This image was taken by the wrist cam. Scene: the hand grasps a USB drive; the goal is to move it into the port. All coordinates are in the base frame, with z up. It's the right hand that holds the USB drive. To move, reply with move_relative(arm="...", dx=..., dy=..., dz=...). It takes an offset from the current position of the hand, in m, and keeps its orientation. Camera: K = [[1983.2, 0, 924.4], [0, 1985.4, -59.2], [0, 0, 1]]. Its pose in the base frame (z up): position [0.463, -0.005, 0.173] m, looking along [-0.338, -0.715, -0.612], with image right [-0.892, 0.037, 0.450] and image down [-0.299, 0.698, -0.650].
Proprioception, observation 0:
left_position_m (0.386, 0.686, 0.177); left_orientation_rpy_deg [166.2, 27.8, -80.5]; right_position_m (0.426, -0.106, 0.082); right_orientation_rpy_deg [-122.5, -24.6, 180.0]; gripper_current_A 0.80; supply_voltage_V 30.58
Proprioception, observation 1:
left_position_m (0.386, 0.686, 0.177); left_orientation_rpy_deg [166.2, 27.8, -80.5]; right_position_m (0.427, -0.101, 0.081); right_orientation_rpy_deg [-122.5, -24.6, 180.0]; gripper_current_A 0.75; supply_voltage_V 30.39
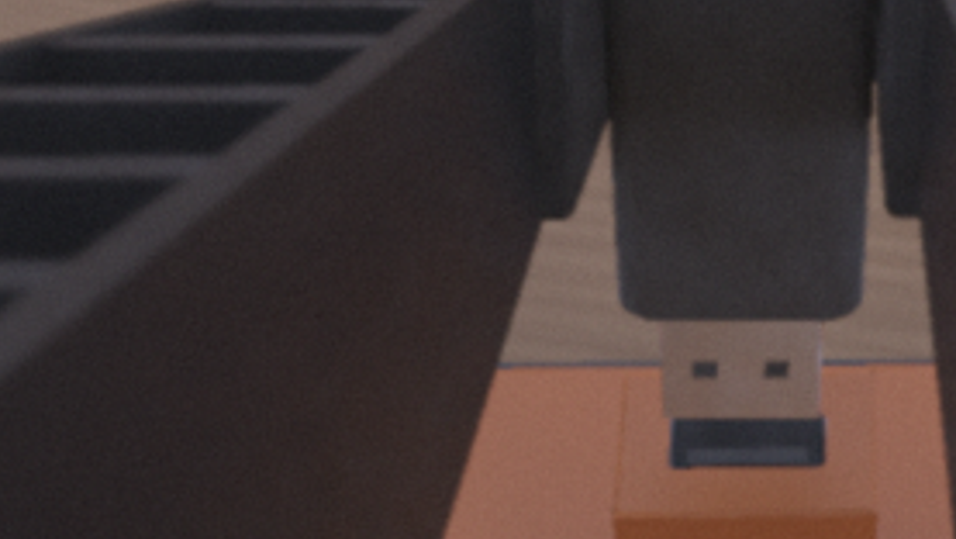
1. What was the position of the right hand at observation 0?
(0.426, -0.106, 0.082)
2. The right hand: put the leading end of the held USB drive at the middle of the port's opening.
move_relative(arm="right", dx=-0.003, dy=-0.001, dz=-0.007)
